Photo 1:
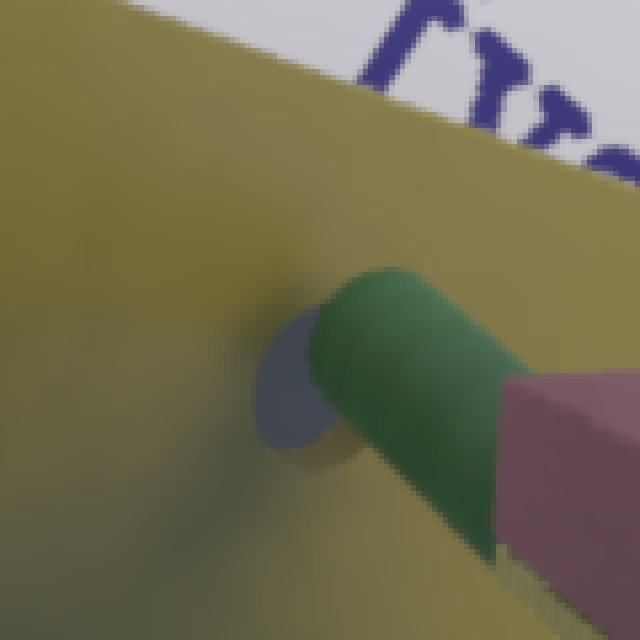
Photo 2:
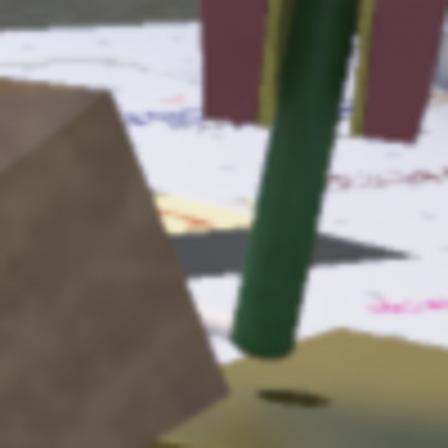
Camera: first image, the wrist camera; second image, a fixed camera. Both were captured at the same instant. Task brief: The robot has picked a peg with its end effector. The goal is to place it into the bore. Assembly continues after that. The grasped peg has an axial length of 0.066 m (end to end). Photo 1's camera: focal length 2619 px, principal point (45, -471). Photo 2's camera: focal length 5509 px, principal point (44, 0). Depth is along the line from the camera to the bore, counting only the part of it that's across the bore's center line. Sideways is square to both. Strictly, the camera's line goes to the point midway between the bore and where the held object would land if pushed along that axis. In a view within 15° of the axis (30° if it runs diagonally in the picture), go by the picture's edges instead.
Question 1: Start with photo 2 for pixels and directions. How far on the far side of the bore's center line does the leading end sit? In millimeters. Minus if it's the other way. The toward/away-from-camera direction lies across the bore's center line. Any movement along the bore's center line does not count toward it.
-0.5
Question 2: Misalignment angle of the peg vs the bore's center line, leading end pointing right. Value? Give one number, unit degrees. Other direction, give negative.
-5
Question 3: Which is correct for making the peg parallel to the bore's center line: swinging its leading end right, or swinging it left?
Right
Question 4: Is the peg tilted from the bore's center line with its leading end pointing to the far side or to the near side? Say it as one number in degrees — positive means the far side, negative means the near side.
7
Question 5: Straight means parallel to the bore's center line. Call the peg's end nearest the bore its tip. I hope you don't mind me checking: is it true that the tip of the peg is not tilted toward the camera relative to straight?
Yes
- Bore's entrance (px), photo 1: (325, 386)
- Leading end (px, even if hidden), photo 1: (371, 336)
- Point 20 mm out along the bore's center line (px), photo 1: (565, 533)
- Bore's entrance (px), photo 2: (293, 398)
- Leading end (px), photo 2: (260, 351)
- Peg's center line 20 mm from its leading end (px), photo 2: (292, 187)
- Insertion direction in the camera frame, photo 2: [-0.10, 0.99, 0.13]
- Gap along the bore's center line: 5.1 mm
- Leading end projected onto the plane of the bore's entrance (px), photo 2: (255, 395)
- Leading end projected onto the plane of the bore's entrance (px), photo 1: (316, 305)
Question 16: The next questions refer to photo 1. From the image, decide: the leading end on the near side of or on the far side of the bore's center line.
Near side
